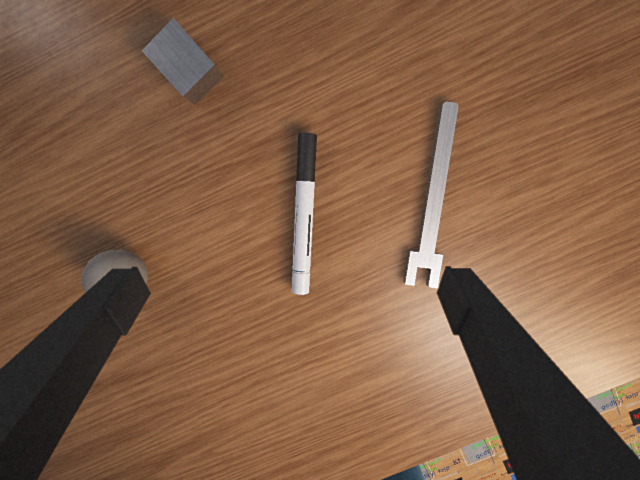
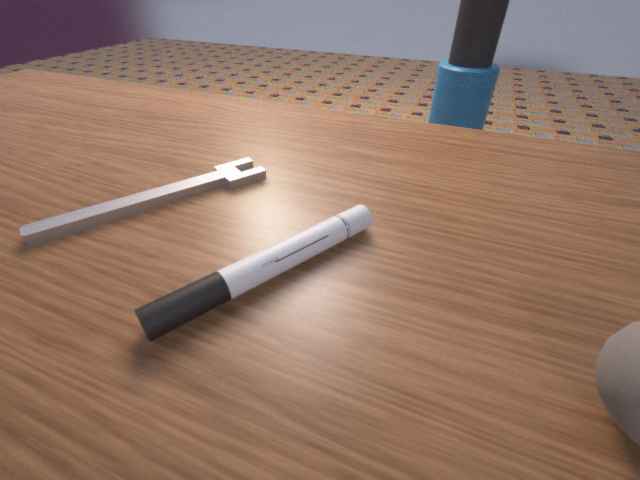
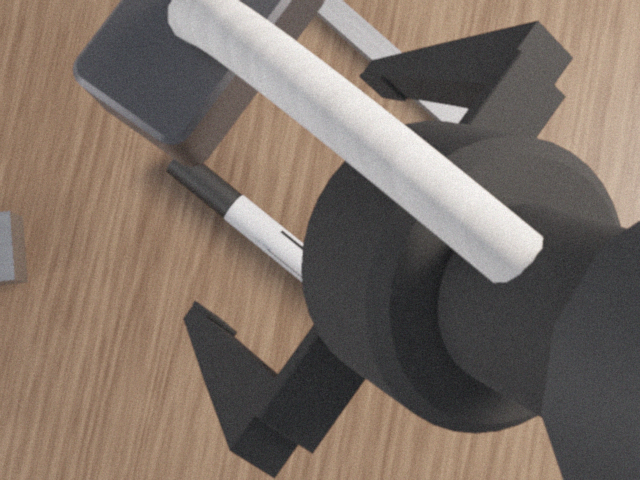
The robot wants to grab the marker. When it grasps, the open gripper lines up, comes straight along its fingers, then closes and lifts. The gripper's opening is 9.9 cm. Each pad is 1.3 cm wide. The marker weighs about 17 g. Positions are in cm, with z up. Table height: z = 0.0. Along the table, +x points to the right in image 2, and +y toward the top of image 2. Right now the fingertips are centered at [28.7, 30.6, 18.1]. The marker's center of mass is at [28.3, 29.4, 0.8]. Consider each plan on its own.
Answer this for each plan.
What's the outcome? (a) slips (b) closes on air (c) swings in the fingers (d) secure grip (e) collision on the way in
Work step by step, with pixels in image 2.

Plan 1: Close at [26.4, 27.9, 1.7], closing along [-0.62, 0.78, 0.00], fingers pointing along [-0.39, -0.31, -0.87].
Open fingertips: [190, 223] and [285, 331]
Their height above the table: 1.7 cm
Way in: clear.
The fingers overlap it by 0.3 cm from their tips.
They meet a corner or a slope.
That's too steep for friction to hold.
Answer: a

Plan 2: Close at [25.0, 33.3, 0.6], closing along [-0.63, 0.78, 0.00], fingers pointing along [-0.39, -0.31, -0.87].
Open fingertips: [195, 192] and [269, 262]
Their height above the table: 0.6 cm
Way in: a finger hits the marker at [289, 241].
Answer: e

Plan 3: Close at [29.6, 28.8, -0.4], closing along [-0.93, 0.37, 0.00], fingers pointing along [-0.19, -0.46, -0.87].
Open fingertips: [220, 262] and [383, 310]
Their height above the table: -0.4 cm
Way in: a finger hits the table at [226, 248].
Answer: e
